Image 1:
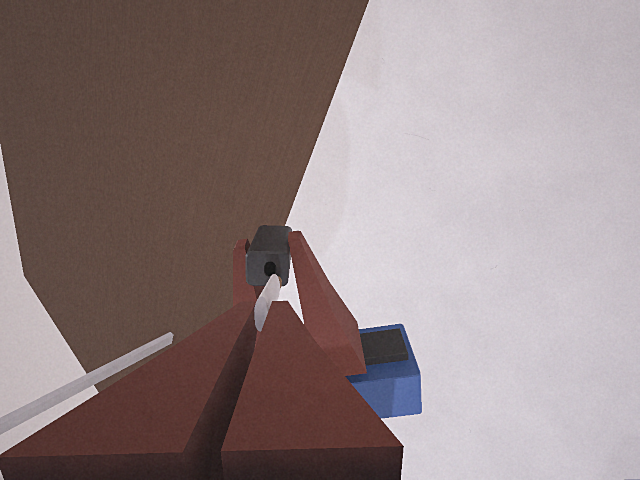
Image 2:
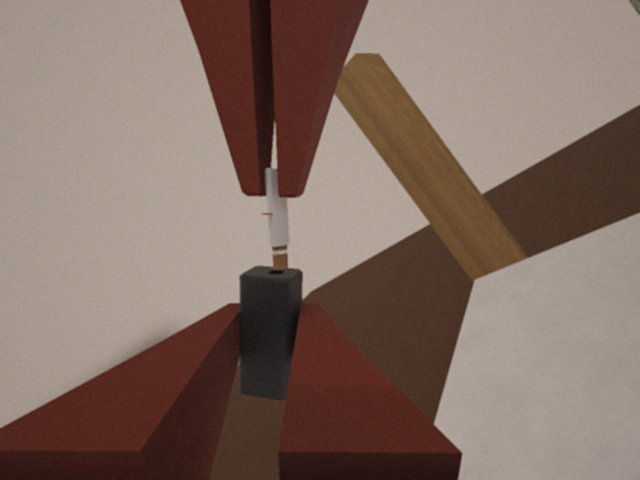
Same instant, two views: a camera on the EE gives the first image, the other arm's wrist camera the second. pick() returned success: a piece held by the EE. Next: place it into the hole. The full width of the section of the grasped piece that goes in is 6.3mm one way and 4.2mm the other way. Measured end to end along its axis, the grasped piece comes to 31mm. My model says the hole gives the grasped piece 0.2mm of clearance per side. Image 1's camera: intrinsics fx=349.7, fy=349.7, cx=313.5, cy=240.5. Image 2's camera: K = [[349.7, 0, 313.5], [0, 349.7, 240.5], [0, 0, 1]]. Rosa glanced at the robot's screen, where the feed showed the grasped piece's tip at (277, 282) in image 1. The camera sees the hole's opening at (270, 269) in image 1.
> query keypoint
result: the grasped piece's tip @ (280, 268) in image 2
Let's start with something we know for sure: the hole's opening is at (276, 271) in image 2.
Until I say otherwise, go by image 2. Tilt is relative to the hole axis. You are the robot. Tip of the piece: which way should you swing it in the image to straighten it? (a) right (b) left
b
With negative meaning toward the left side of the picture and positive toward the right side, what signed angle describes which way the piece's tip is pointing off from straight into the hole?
+4°
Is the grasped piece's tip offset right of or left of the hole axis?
right
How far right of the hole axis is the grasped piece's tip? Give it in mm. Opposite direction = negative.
1
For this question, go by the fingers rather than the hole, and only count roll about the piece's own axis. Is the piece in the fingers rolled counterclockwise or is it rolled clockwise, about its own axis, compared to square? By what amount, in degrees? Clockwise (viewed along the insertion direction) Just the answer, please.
clockwise, 5°
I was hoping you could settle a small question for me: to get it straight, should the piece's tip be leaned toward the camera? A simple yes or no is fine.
No
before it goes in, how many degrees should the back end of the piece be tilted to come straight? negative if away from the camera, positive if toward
+6°
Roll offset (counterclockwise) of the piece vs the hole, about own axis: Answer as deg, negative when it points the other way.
-2
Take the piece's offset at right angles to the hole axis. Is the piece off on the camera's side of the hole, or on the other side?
the camera's side
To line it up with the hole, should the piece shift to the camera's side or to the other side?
the other side
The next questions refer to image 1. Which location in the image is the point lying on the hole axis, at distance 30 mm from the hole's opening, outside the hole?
(261, 302)
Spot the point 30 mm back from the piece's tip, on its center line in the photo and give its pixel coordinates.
(262, 312)
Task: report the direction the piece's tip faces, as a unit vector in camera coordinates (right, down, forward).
[0.07, -0.23, 0.97]
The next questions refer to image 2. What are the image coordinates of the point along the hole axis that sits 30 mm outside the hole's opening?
(277, 182)
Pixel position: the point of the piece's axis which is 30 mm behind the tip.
(275, 175)
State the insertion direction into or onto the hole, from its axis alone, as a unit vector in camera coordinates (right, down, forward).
[-0.03, 0.99, 0.15]
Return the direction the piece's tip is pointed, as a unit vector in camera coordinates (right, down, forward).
[0.05, 1.00, 0.05]
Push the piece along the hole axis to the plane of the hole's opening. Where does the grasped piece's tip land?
(280, 276)
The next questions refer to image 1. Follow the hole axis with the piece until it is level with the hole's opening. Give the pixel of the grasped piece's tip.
(277, 280)
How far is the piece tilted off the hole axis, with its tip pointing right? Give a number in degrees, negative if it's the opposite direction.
6
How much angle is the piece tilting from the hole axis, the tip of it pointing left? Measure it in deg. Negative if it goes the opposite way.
-6
